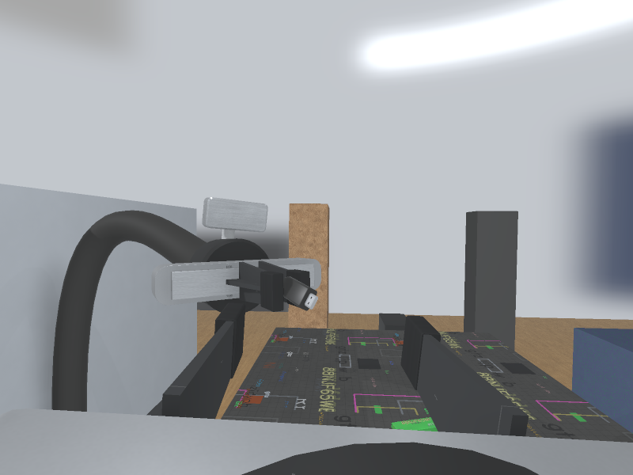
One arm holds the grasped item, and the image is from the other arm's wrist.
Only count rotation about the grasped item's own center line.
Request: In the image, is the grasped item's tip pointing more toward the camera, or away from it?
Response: Toward

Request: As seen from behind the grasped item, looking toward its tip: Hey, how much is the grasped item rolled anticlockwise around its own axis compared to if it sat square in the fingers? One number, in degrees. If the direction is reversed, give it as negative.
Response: 29
